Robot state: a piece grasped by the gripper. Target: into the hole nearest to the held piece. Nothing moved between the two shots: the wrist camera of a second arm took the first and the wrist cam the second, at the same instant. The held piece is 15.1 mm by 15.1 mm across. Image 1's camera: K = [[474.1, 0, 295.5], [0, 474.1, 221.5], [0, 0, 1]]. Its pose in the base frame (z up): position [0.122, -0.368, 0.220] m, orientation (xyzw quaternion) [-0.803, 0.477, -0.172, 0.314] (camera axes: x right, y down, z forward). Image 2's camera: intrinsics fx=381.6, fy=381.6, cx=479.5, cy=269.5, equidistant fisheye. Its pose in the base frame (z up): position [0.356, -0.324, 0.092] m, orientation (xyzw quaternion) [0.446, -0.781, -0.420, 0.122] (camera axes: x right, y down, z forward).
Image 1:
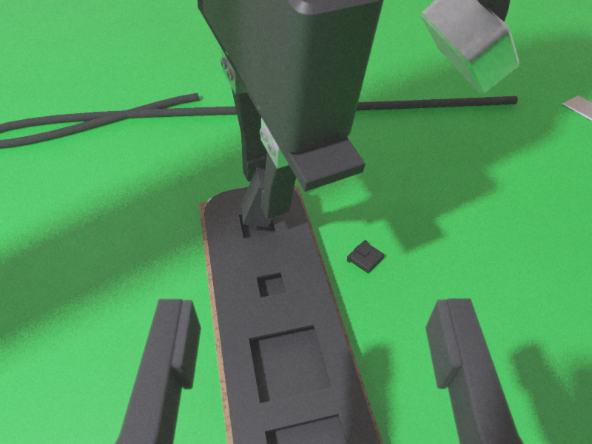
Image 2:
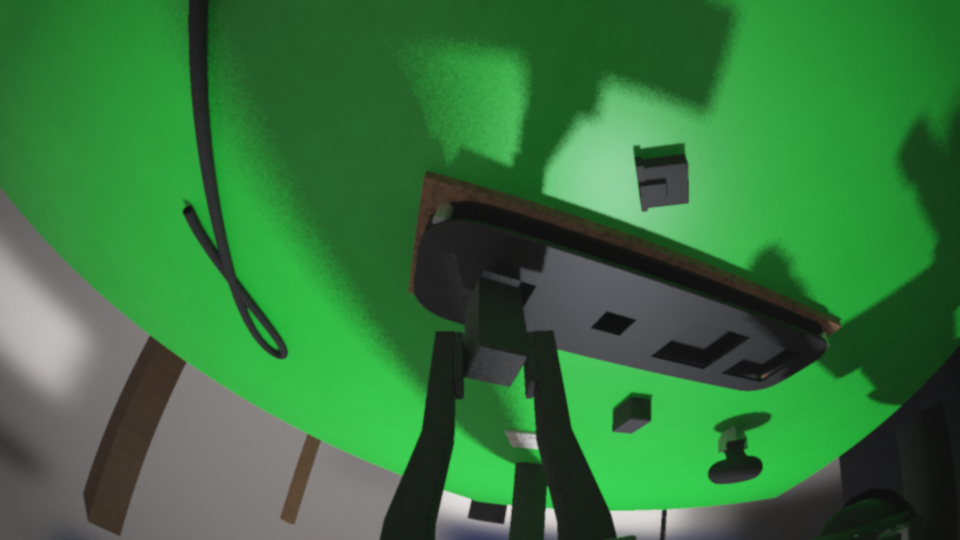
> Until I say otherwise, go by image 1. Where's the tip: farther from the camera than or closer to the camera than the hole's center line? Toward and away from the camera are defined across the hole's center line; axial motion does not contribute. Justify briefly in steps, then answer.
Image 1: tip at (254, 216), hole at (257, 223)
Image 2: tip at (492, 299), hole at (502, 293)
Let g be the gap along the axis, d the offset away from image 1's camera, and s the offset to the right in image 1
s ≈ -1.1 mm
In image 1 it looks 4.3 mm out along the axis: 0.67 g + 0.74 d = 4.3
In image 2 it looks 2.7 mm out along the axis: 0.81 g - 0.13 d - 0.56 s = 2.7
Solving: g = 3.1 mm, d = 3.0 mm
=> Farther

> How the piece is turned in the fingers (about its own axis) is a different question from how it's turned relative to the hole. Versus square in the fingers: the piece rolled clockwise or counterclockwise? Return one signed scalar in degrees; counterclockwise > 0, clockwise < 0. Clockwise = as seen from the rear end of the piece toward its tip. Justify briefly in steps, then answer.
Across its tip, its midline runs from (242, 215) to (265, 217)
Square in the fingers, that would run from (243, 218) to (264, 214)
So it's rolled about 19° clockwise
=> -19

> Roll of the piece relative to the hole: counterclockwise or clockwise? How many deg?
4° clockwise

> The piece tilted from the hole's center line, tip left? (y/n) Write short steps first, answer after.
Tip at (254, 216)
10 mm back along its center line: (259, 205)
If it were straight, that would be at (252, 204)
The difference has a component of 6.3 px right
At about 1.76 px/mm, that's 6.3 / 1.76 = 3.6 mm
Its rear end leans asin(3.6 / 10) = 21° that way, so its tip points left
=> Yes

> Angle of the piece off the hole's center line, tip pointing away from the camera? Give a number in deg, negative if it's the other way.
5

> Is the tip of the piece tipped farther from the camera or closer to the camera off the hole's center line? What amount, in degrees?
5° farther
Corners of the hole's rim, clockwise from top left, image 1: (238, 214), (269, 209), (275, 232), (243, 238)
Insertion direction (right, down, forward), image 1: [0.02, 0.67, 0.74]
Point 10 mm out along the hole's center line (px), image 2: (498, 316)
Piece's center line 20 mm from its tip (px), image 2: (494, 337)
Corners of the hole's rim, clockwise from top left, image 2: (483, 270), (536, 285), (520, 313), (471, 299)
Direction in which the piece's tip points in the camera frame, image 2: [0.00, -0.53, 0.85]
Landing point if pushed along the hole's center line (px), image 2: (493, 292)
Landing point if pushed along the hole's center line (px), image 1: (254, 219)
